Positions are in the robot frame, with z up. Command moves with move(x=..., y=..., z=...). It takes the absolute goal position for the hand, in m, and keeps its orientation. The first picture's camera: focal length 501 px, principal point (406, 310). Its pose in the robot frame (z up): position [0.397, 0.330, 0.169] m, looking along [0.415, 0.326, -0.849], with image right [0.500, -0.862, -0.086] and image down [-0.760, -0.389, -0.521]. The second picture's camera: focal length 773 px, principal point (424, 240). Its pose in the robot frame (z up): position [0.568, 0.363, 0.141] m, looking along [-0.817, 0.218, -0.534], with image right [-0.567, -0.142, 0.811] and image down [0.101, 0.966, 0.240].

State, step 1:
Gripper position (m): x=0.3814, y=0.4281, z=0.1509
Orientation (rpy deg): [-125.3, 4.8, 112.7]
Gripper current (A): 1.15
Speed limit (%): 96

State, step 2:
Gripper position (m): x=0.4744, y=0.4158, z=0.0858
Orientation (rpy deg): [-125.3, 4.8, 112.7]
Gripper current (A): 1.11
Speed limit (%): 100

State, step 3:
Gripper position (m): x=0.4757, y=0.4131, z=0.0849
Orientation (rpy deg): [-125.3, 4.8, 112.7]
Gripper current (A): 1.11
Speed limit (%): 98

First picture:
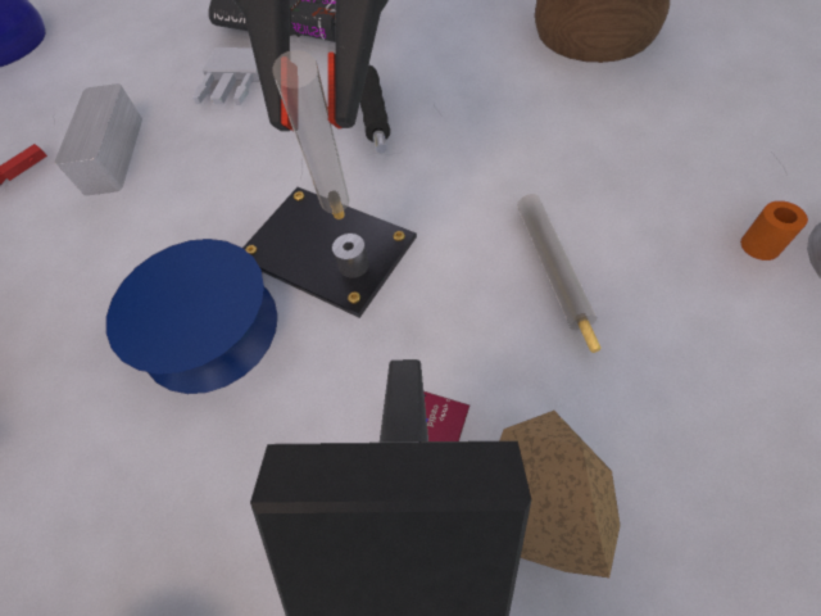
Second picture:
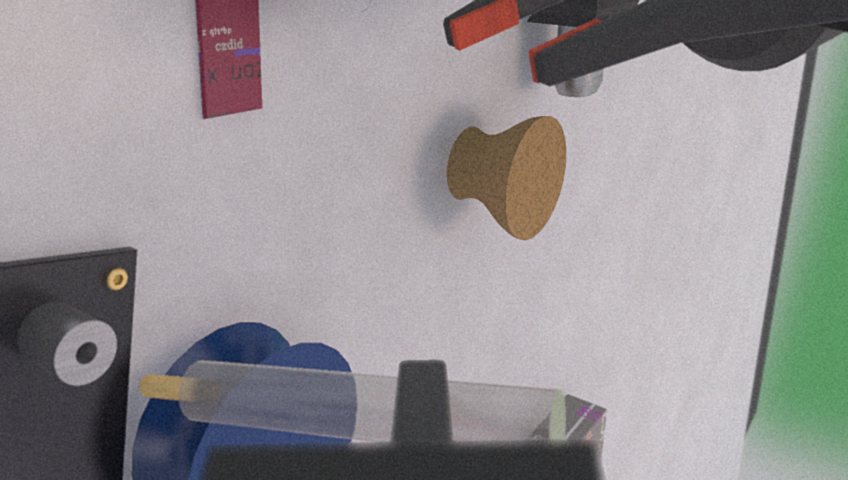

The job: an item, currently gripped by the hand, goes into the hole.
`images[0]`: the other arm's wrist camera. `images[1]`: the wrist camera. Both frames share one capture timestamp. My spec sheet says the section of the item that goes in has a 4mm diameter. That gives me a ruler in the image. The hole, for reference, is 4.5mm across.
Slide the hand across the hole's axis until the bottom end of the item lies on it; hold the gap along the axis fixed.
move(x=0.4757, y=0.4131, z=0.0849)
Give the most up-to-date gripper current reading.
1.11 A
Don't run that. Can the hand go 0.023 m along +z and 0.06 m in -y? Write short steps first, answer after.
Now at x=0.4757, y=0.4131, z=0.0849
Move by x=0.0000, y=-0.0600, z=0.0230
x: 0.4757 + 0.0000 = 0.4757
y: 0.4131 - 0.0600 = 0.3531
z: 0.0849 + 0.0230 = 0.1079
Answer: move(x=0.4757, y=0.3531, z=0.1079)
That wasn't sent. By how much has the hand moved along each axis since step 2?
x=0.0013, y=-0.0027, z=-0.0009
